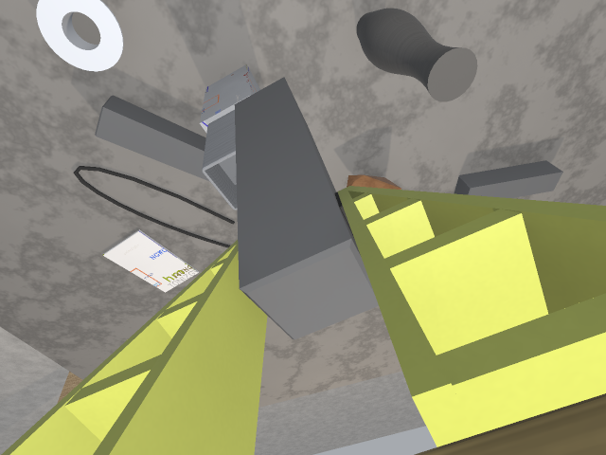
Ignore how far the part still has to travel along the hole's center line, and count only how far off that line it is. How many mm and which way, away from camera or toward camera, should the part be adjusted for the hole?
38.2 mm away from the camera.
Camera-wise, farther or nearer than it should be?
Nearer
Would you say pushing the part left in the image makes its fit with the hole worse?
No
